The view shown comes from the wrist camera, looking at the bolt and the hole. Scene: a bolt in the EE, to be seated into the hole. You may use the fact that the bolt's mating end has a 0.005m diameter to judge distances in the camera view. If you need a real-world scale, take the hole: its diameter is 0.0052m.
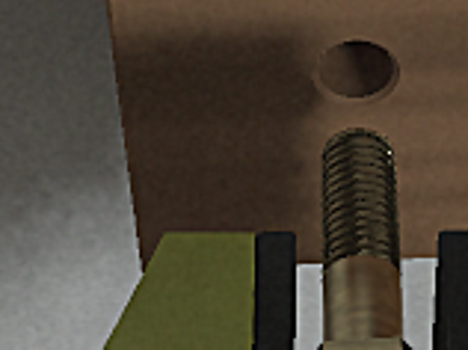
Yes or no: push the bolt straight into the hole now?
Yes. It's lined up and straight, so slide it straight in.
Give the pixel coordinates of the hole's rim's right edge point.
[394, 72]
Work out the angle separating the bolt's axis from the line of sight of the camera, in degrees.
44
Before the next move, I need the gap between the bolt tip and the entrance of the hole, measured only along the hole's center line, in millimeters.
7.7
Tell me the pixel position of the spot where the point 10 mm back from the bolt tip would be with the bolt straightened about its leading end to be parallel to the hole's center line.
[361, 270]
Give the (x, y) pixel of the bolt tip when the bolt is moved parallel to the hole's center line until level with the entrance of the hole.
[356, 73]
